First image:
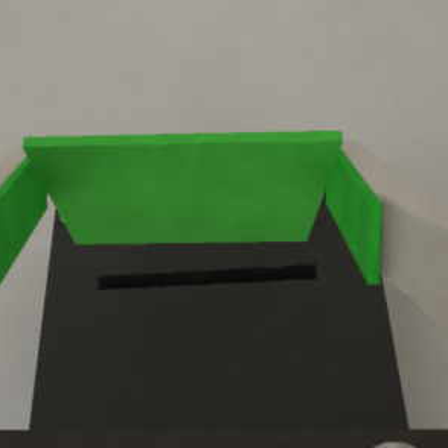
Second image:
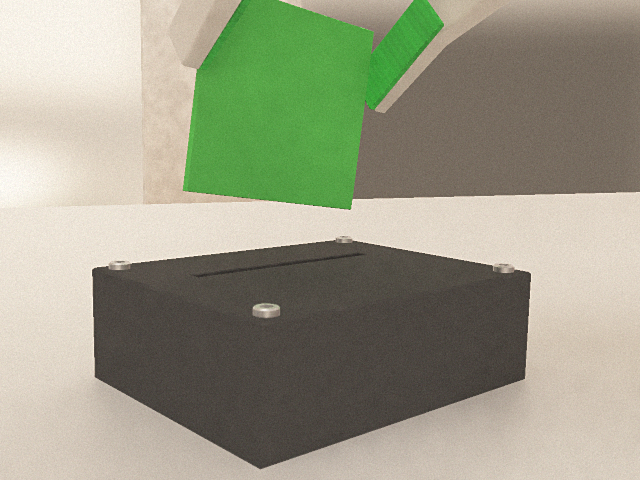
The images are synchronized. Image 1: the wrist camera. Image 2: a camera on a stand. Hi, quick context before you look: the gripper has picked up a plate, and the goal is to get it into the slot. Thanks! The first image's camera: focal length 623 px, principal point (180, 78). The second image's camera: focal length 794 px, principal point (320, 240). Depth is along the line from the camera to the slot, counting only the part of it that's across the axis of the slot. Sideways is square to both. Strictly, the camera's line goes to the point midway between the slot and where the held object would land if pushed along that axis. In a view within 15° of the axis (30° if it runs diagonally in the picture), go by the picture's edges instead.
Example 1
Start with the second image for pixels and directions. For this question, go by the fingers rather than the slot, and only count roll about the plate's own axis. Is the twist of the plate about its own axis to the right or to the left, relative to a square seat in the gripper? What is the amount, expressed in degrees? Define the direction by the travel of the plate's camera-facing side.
0.0°

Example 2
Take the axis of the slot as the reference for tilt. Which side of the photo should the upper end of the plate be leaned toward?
The left.

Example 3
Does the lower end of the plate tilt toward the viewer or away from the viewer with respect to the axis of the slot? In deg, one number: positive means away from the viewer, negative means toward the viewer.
-4.9

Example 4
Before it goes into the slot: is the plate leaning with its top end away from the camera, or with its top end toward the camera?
away

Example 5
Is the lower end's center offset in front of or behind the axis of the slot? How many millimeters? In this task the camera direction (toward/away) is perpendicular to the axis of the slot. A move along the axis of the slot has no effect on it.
3 mm behind

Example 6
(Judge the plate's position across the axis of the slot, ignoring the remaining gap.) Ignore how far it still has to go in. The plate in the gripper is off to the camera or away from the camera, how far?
Away from the camera, 3 mm.

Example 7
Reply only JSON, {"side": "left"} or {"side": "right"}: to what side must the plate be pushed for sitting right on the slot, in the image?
{"side": "right"}

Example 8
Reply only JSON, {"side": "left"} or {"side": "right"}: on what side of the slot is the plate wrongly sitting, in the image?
{"side": "left"}

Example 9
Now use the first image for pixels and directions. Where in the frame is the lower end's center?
(190, 238)

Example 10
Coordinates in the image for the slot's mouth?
(204, 277)

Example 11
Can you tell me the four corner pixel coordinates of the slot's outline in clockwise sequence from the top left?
(98, 275), (315, 264), (317, 278), (97, 289)

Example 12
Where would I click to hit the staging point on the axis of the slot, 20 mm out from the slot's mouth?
(192, 254)

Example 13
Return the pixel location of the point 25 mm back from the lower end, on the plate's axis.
(187, 201)

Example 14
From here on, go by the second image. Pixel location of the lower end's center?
(273, 201)

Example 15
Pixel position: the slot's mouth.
(286, 263)

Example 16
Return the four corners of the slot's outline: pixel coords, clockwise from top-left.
(190, 274), (358, 252), (367, 254), (198, 277)

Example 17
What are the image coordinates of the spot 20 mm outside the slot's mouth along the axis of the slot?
(287, 194)

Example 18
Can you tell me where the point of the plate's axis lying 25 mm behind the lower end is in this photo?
(284, 115)

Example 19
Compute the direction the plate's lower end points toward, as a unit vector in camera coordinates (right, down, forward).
[-0.13, 0.99, 0.06]

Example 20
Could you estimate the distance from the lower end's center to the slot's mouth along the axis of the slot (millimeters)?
18

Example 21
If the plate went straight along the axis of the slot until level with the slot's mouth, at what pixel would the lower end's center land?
(273, 261)

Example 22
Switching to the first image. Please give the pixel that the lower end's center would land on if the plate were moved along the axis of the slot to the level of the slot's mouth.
(201, 259)

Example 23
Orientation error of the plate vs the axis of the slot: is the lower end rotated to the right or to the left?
left
